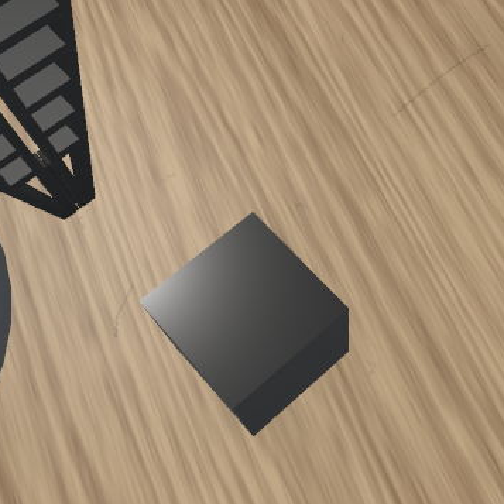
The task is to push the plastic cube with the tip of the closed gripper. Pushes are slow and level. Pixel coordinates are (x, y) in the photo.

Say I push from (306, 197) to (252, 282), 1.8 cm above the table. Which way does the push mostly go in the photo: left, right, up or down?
down

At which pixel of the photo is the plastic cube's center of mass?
(253, 328)

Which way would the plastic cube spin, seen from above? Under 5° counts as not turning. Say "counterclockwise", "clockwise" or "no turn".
counterclockwise
